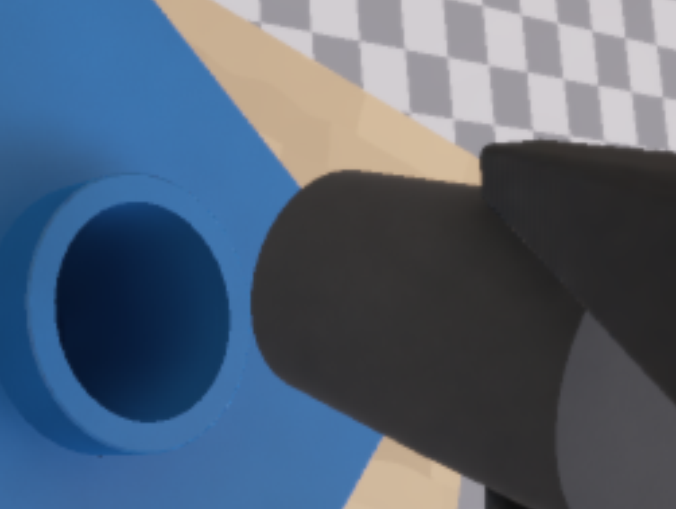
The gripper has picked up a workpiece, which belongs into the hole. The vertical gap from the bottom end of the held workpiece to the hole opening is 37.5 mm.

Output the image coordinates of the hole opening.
(146, 310)

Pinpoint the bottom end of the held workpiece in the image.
(336, 281)

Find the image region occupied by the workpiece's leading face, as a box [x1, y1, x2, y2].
[250, 169, 413, 391]

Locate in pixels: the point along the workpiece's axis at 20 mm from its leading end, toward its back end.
(466, 322)

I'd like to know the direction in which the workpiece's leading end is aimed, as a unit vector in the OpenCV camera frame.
[-0.60, -0.16, 0.78]

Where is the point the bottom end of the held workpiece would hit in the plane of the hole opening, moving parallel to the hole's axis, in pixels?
(146, 310)

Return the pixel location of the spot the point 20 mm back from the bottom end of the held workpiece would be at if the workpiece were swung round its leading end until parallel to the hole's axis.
(466, 261)

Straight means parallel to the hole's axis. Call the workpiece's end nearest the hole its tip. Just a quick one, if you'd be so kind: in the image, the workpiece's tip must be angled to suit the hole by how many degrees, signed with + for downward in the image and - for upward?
+19.2°
